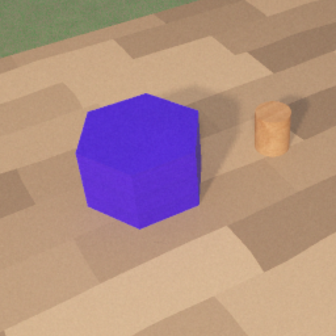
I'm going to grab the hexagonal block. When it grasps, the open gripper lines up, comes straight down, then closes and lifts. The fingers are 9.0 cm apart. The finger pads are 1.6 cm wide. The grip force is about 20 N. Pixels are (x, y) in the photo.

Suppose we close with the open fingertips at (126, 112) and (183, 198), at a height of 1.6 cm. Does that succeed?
Yes.
